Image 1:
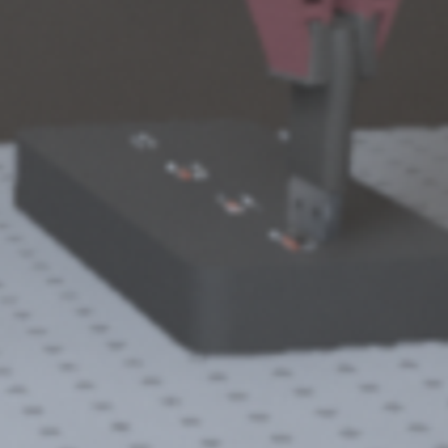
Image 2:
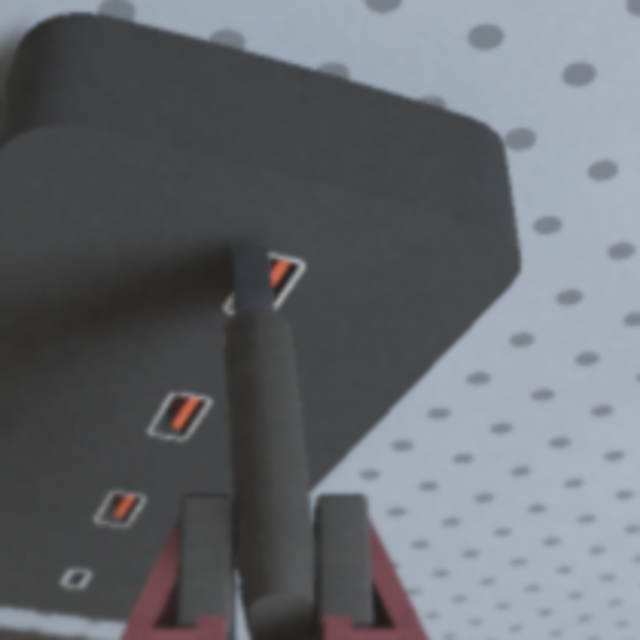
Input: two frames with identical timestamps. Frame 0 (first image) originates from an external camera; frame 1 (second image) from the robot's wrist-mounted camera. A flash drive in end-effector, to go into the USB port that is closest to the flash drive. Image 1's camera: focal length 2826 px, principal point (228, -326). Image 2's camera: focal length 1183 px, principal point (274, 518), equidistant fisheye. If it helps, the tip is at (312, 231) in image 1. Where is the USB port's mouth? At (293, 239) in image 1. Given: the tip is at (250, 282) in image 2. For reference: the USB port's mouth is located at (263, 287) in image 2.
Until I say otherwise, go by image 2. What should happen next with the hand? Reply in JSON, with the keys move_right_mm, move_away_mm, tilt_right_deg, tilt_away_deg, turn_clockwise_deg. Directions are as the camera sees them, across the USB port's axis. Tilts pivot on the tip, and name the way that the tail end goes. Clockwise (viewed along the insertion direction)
{"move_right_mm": 1.6, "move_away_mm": 4.4, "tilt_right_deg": -4, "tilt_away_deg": 9, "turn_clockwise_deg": 21}
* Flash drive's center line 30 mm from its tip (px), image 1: (323, 98)
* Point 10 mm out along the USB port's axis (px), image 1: (294, 193)
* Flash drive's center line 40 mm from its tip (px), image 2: (275, 563)
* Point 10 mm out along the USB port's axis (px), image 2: (262, 354)
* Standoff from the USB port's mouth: 2 mm
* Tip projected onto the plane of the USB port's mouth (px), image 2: (251, 266)
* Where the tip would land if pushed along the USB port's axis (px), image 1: (312, 242)
